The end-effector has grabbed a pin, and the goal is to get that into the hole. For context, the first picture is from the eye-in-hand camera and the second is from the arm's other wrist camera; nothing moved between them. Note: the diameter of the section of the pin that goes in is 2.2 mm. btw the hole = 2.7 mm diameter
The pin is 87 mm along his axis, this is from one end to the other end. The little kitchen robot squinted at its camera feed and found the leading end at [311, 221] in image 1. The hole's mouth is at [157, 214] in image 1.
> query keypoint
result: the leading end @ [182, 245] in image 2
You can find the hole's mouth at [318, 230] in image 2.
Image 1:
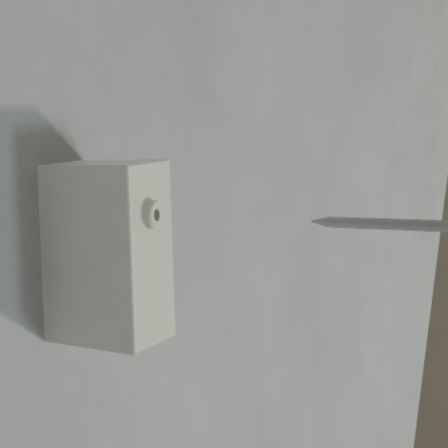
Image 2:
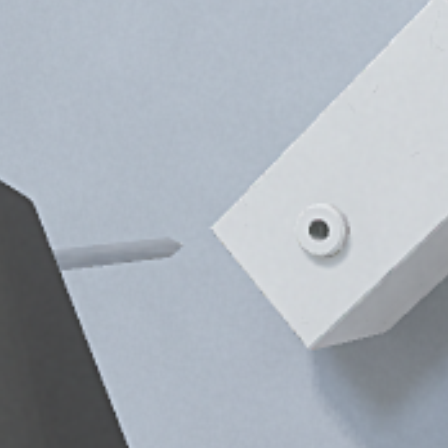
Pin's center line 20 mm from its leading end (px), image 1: [423, 225]
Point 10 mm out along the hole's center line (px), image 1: [199, 216]
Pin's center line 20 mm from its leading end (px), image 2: [80, 257]
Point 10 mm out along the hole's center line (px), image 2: [281, 235]
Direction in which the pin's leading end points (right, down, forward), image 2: [0.59, -0.05, 0.80]
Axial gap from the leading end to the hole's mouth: 33.6 mm
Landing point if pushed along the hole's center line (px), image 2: [319, 229]
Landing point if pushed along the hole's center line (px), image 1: [157, 215]
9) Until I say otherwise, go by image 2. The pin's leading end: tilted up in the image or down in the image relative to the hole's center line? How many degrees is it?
0°
